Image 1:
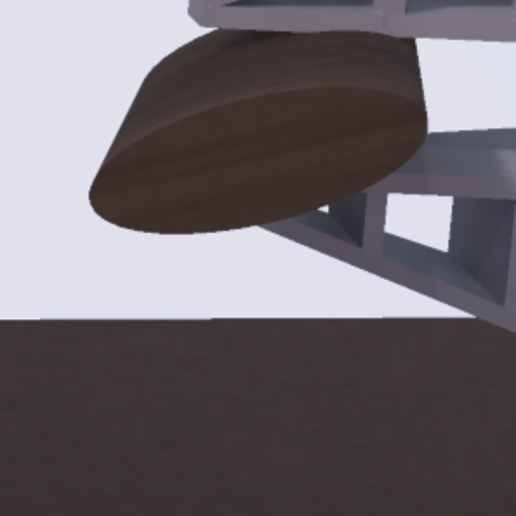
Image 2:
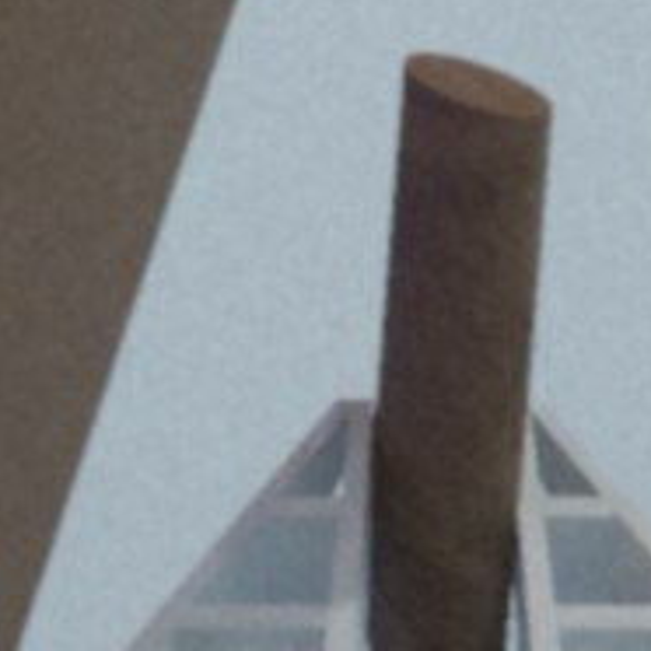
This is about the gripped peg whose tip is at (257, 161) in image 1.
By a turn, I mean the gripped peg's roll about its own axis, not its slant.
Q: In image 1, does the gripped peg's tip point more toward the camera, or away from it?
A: toward
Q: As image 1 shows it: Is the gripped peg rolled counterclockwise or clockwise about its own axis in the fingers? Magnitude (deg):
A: counterclockwise, 18 degrees
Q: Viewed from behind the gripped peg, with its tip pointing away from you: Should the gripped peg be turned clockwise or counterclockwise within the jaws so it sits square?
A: counterclockwise
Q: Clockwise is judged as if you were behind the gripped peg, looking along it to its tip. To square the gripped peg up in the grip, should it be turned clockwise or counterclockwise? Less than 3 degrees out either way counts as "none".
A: counterclockwise
